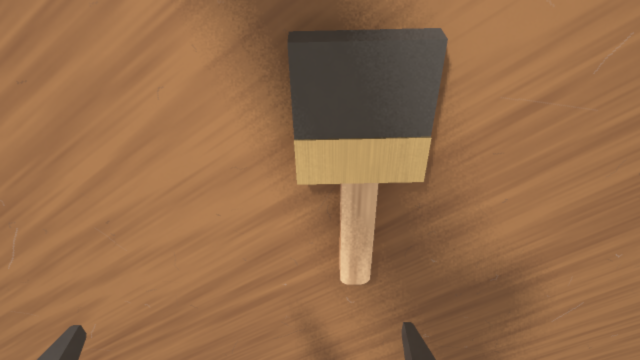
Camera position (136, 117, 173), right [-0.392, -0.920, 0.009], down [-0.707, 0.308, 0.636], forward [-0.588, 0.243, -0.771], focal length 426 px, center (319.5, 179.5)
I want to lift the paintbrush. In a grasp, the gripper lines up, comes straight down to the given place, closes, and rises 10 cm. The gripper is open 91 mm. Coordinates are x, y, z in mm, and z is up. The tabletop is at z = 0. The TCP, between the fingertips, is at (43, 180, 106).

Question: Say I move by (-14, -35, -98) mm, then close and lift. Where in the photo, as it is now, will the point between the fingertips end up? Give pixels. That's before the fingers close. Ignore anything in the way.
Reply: (352, 134)

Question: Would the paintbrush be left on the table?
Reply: No.

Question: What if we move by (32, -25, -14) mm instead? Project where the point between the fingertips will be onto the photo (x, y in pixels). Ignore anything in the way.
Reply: (275, 192)

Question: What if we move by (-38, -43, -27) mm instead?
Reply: (408, 287)

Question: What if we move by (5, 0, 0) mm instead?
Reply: (234, 318)

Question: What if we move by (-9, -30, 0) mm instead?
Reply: (353, 320)
